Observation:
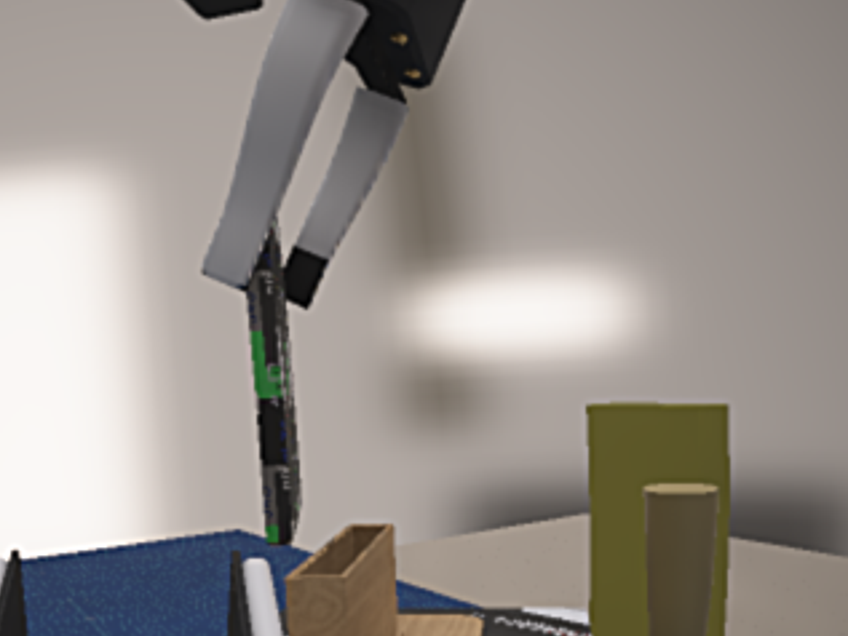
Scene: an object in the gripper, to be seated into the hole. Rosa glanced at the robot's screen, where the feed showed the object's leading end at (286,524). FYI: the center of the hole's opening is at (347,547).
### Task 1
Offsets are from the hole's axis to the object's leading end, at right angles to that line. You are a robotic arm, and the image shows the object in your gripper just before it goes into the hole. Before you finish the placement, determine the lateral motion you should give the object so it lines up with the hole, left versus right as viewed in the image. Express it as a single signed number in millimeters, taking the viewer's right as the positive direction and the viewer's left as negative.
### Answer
+19 mm
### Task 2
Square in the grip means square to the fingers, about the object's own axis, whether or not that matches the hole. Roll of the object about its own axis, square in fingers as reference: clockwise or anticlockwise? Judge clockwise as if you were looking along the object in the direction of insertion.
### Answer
Anticlockwise
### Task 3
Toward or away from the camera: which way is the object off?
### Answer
Away from the camera
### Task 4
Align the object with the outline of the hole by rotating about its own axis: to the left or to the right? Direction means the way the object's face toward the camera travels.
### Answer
Left
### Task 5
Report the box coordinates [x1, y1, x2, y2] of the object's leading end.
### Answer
[270, 508, 299, 546]
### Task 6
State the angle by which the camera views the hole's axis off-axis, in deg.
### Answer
79 degrees
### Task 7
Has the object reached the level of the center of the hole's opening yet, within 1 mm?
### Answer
No
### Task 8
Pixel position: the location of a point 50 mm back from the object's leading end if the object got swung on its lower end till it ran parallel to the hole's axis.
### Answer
(275,372)
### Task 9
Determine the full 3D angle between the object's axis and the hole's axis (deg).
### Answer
0 degrees
